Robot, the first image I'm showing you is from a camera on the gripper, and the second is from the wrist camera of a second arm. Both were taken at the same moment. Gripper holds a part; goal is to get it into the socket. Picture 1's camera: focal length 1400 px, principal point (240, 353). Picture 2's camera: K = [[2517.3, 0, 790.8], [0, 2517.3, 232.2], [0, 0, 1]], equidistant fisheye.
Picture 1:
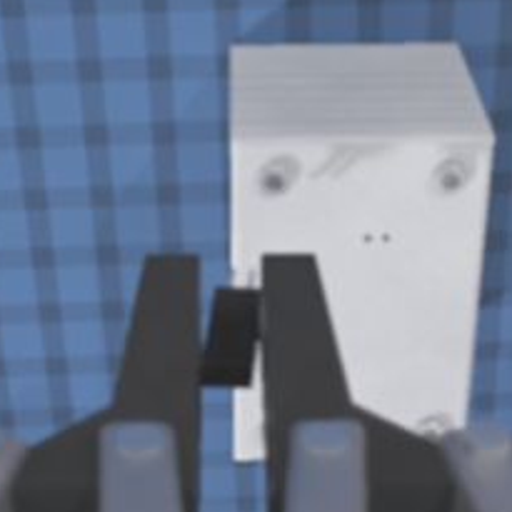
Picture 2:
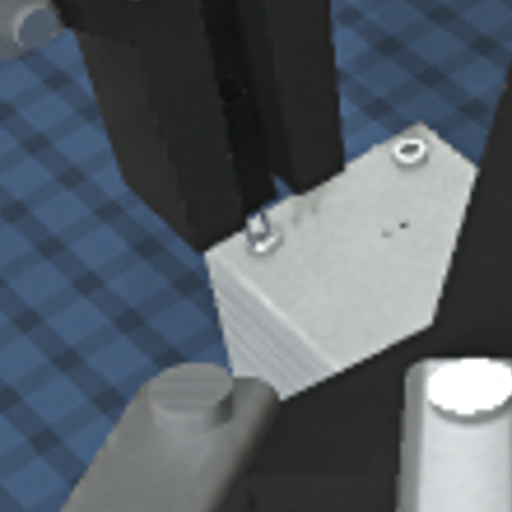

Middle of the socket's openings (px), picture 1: (376, 238)
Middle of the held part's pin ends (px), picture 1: (243, 271)
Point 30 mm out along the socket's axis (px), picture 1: (400, 357)
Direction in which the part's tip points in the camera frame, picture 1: [0.08, -0.55, 0.83]
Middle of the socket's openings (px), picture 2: (396, 228)
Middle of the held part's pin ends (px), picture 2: (262, 240)
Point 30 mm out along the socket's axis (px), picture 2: (366, 41)
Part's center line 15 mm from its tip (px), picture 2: (234, 154)
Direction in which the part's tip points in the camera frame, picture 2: [0.06, 0.66, 0.75]
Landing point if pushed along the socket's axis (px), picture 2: (274, 297)
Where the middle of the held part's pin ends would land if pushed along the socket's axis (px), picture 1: (242, 236)
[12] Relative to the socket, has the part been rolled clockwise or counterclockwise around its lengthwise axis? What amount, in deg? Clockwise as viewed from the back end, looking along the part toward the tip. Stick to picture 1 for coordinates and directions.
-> 0°
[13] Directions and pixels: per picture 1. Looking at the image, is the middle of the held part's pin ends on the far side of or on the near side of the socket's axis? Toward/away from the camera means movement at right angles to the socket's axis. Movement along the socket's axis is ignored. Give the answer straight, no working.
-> Near side
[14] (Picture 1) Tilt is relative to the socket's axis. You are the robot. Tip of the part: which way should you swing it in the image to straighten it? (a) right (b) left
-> b
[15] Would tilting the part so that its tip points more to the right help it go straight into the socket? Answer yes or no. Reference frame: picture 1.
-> no
